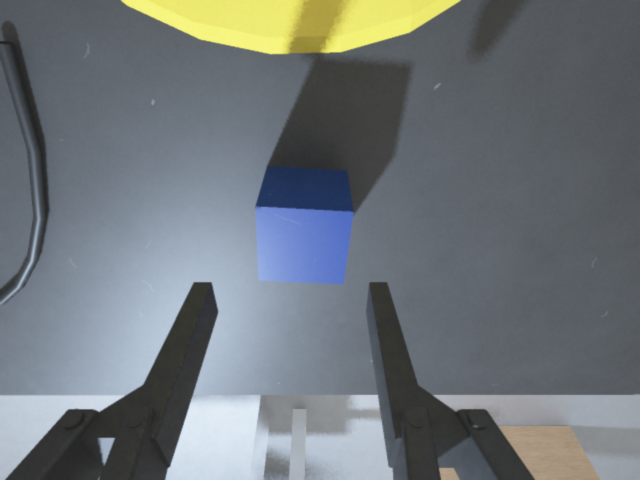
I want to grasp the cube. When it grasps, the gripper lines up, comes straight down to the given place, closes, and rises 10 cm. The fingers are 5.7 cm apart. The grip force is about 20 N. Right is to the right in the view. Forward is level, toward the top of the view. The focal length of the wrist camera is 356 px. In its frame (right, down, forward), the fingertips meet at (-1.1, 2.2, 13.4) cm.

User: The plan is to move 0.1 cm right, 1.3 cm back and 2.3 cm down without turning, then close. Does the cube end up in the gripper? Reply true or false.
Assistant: false
